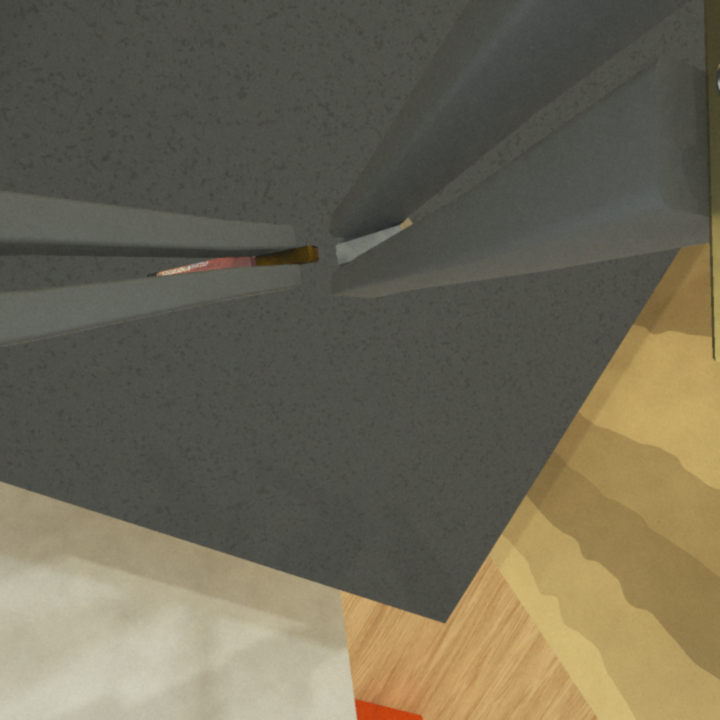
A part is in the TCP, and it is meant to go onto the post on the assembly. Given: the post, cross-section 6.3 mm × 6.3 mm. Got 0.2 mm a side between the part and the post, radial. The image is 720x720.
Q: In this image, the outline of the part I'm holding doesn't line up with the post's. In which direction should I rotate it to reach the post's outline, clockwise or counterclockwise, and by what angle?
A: Counterclockwise, 36°.
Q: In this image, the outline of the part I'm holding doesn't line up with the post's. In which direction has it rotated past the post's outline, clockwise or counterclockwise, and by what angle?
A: Clockwise, 36°.
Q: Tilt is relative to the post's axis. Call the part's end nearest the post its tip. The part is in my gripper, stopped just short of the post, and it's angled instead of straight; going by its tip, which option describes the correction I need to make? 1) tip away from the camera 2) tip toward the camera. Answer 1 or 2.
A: 2
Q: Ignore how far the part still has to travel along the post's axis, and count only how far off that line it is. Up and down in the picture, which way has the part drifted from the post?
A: Down
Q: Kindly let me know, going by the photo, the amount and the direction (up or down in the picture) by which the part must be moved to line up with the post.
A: Up, 4 mm
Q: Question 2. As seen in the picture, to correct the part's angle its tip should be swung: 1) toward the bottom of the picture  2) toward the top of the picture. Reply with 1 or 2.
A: 2
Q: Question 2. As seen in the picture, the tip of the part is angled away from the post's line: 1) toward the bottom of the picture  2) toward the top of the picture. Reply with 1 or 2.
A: 1
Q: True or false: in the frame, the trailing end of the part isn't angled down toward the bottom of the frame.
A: True
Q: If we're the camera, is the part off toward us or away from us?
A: away from us
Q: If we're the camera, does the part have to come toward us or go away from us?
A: toward us
